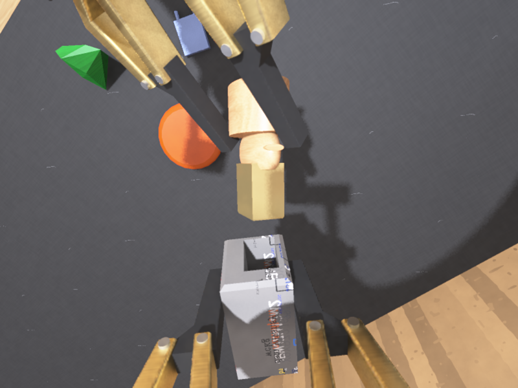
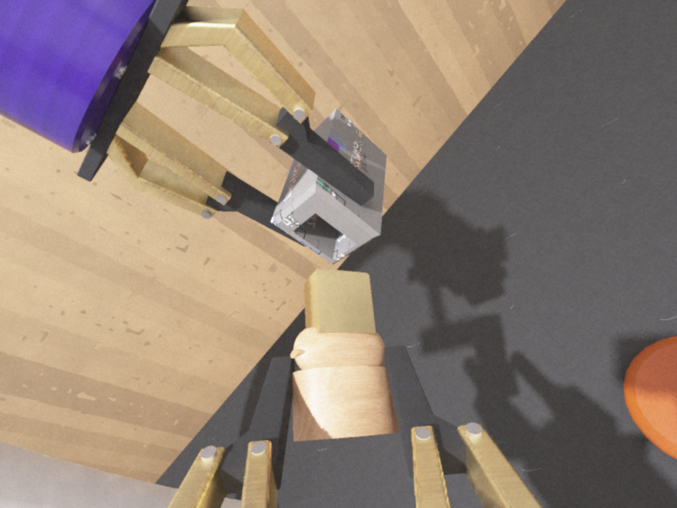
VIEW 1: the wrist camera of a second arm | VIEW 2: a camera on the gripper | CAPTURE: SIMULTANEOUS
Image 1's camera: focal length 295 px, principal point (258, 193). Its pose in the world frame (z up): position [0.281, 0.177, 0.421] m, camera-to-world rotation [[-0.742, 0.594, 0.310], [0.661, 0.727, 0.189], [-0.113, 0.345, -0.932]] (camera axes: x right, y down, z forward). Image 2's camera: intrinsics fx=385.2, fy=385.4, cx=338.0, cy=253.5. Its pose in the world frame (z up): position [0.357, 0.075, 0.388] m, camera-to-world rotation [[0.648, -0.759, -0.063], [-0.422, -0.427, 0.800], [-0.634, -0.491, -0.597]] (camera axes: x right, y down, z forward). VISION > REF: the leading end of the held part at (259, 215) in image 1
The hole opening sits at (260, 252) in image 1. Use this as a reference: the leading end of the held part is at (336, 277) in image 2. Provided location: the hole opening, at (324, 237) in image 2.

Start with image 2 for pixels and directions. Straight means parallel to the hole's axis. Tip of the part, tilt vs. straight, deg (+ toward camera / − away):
16°
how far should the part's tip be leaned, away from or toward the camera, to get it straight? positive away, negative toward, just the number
+16°
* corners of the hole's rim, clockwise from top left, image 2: (292, 231), (315, 213), (356, 244), (332, 259)
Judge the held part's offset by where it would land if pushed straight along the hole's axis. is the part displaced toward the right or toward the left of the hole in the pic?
toward the right
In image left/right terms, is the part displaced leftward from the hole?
No
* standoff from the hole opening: 0.0157 m
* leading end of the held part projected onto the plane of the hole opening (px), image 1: (262, 239)
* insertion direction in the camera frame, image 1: [0.10, 0.89, 0.45]
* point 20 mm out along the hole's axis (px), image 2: (317, 269)
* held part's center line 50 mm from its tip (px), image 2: (344, 389)
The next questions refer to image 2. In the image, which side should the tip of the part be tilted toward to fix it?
Right
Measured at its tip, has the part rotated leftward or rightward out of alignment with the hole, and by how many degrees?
Leftward, 14°
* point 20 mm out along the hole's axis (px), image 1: (256, 220)
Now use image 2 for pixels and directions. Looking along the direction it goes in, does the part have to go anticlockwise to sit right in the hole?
No
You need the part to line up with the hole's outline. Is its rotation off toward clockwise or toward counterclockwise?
It's off toward counterclockwise.
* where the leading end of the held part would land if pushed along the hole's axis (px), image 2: (340, 252)
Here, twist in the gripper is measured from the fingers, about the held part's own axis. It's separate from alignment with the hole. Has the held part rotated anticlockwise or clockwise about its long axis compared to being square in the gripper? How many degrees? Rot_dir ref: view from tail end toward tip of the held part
clockwise, 26°
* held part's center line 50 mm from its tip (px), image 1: (258, 121)
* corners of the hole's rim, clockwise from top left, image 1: (243, 240), (274, 236), (279, 267), (243, 271)
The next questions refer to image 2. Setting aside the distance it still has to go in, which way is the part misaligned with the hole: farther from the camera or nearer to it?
Farther
